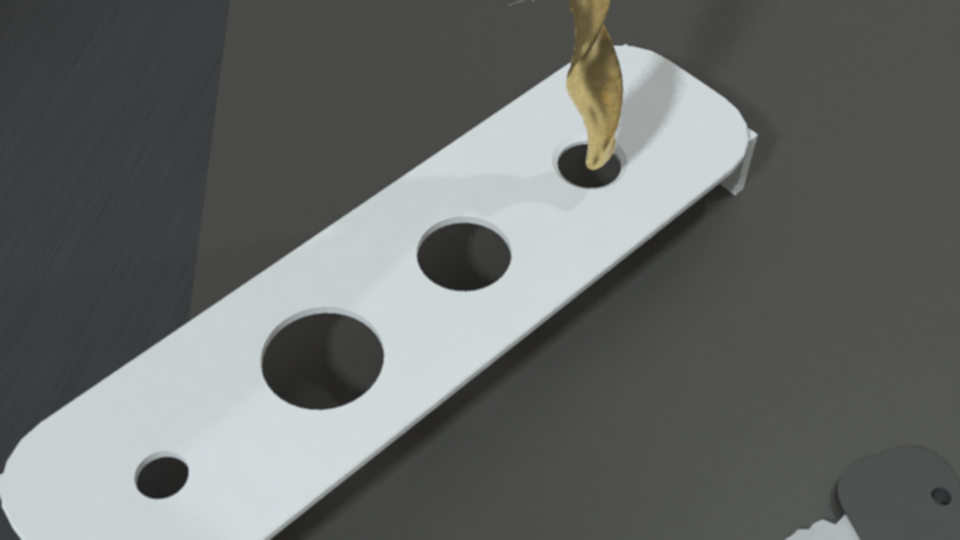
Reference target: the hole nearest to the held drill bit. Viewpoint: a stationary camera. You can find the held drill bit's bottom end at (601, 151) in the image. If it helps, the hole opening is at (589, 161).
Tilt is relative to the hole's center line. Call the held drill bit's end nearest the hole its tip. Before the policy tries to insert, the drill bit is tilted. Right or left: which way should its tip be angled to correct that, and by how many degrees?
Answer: Left, 9 degrees
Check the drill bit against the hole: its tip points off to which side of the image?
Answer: Right
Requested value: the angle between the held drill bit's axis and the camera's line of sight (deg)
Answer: 48 degrees
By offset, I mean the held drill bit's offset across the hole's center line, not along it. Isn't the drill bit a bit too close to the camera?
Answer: Yes
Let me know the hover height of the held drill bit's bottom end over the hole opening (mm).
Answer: 10.7 mm
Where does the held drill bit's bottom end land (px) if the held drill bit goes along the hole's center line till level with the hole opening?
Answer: (596, 184)
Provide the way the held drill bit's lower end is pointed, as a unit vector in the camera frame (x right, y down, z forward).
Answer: [0.15, 0.67, 0.73]
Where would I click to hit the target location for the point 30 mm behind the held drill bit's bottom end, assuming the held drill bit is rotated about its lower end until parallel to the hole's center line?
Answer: (614, 45)
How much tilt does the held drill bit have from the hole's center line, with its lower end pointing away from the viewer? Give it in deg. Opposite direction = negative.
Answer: -4
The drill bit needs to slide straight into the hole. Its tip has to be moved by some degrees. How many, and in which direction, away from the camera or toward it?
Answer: 4 degrees, away from the camera.
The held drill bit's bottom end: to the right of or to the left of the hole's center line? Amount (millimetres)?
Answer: right, 2.2 mm
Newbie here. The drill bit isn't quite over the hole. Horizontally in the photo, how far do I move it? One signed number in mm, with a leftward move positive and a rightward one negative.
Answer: +2.2 mm
